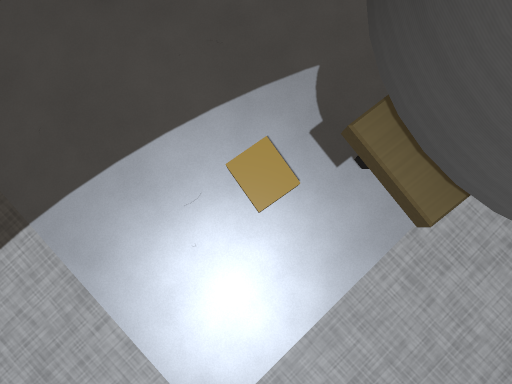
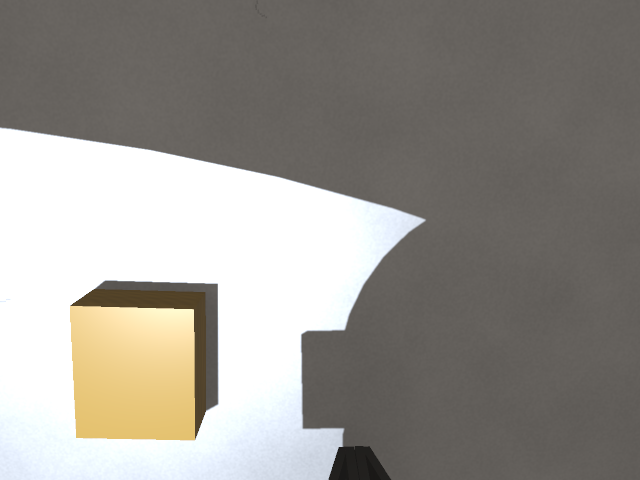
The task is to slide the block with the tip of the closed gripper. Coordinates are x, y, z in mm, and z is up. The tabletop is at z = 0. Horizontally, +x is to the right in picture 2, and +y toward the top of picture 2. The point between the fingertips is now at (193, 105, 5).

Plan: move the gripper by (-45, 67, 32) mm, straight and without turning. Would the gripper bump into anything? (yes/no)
no

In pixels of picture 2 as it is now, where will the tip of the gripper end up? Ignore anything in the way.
(85, 189)
